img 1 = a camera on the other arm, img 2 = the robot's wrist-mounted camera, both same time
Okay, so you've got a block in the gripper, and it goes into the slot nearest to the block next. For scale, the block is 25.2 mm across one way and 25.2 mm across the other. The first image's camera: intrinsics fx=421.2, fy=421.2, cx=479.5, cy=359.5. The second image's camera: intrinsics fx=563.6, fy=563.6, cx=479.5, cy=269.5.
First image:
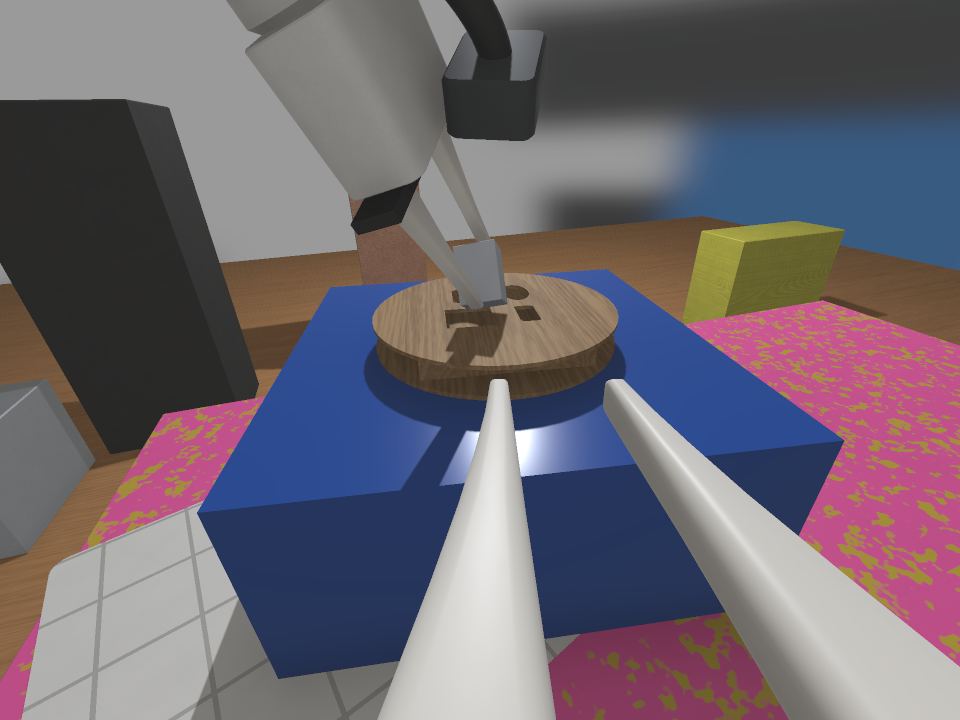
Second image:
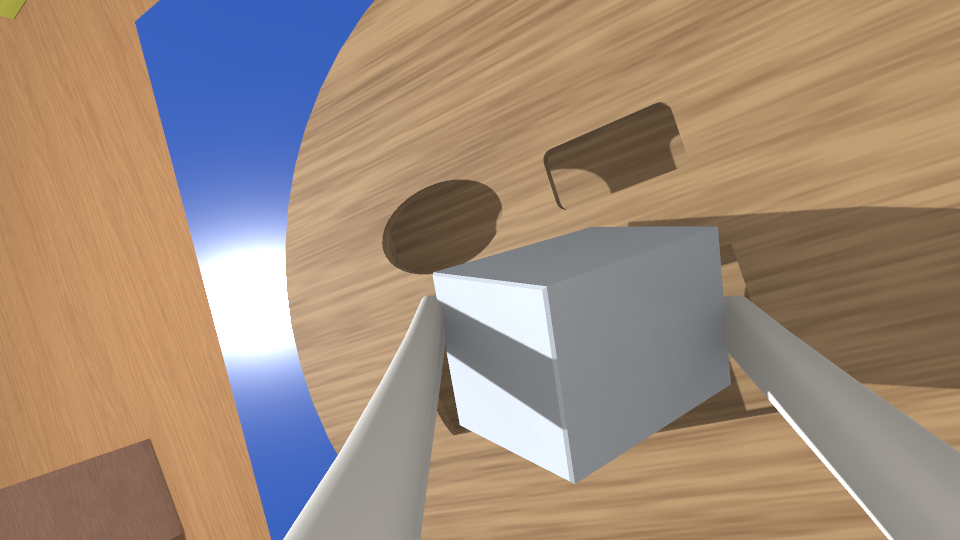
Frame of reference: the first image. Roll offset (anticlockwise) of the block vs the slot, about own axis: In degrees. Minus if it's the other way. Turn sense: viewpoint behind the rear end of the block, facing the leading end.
-16
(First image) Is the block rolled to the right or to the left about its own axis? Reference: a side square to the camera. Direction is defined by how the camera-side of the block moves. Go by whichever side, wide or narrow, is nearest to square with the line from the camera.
Left
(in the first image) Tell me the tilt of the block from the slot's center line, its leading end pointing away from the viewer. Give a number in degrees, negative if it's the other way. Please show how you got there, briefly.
If it were straight, the block would be seen about 69° from end-on
It's seen about 98° from end-on
Its rear end leans 98 - 69 = 29° away from the viewer, so its leading end points toward the viewer
=> -29
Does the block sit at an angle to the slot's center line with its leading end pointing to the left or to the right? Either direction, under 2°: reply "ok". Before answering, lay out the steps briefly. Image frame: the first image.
Leading end at (484, 305)
30 mm back along its center line: (478, 256)
If it were straight, that would be at (483, 256)
The difference has a component of 4.6 px to the left
At about 1.67 px/mm, that's 4.6 / 1.67 = 2.8 mm
Its rear end leans asin(2.8 / 30) = 5° that way, so its leading end points to the right
=> Right
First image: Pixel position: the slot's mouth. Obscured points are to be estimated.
(469, 317)
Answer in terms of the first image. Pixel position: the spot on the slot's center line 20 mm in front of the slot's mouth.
(468, 286)
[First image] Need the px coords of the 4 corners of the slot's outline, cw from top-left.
(444, 310), (489, 306), (496, 324), (447, 328)
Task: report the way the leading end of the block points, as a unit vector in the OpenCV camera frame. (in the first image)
[0.13, 0.99, -0.01]
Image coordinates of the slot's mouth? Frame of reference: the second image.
(672, 346)
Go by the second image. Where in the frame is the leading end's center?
(657, 298)
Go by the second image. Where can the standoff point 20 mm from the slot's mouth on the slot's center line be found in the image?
(653, 370)
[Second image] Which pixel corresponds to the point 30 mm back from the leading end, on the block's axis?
(525, 355)
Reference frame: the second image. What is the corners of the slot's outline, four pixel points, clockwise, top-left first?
(573, 291), (731, 243), (788, 410), (620, 438)
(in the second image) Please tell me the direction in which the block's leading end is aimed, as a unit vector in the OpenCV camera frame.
[0.80, -0.24, 0.56]
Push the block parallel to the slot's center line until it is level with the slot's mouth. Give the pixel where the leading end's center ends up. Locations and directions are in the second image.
(664, 293)
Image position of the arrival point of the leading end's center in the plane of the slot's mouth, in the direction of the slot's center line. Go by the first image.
(485, 316)
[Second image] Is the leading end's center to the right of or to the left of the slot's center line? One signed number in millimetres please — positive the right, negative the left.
-1.7
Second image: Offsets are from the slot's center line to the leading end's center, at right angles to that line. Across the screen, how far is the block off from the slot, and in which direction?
1.7 mm to the left
